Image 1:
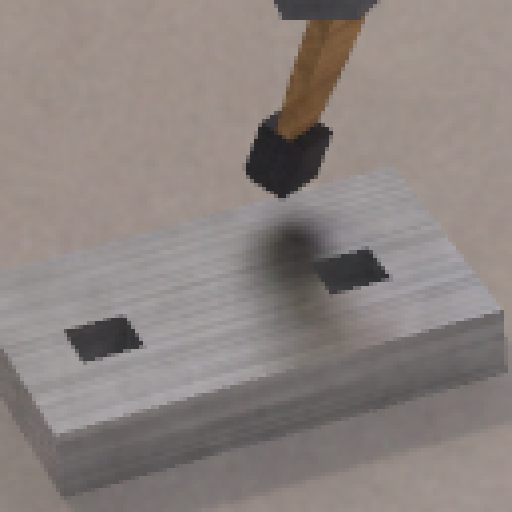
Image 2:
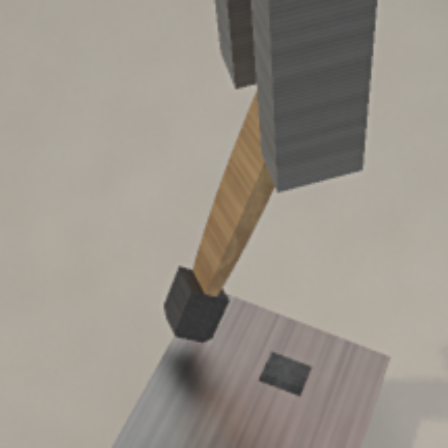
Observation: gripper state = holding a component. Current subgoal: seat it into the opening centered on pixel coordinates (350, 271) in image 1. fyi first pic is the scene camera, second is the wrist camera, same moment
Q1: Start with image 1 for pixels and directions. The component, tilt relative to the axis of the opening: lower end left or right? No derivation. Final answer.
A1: Left

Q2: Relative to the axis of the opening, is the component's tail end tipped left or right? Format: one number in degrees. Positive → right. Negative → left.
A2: 21

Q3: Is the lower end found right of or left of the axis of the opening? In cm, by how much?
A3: Left, 0.76 cm

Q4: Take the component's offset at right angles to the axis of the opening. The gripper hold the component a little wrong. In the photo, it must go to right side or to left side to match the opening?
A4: Right side

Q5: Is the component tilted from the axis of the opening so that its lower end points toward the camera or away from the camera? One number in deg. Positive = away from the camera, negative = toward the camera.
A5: 6

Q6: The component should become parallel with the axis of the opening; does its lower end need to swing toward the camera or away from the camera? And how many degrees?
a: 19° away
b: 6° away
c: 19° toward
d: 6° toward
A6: d

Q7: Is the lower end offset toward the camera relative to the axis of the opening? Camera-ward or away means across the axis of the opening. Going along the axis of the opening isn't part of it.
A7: No

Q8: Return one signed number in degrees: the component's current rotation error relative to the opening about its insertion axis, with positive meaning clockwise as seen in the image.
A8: -36

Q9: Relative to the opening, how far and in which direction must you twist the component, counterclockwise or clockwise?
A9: Twist it 36° clockwise.
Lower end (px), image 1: (277, 182)
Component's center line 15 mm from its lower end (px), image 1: (313, 83)
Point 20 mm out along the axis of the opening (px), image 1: (337, 125)
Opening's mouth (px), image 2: (285, 373)
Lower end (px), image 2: (184, 330)
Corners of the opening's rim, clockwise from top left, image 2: (271, 351), (312, 366), (300, 396), (258, 380)
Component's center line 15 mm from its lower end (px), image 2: (221, 243)
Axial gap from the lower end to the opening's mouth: 0.35 cm
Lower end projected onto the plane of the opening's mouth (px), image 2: (182, 347)
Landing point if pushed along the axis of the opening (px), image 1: (279, 206)

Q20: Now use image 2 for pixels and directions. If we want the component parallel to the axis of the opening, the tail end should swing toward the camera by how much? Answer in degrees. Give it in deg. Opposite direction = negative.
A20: 16

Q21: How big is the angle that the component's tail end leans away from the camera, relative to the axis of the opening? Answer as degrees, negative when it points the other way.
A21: 16

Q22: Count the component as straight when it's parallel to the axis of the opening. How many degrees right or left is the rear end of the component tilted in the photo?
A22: 15° right.

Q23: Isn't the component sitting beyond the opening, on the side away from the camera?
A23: Yes

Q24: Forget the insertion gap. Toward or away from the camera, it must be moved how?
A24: Toward the camera
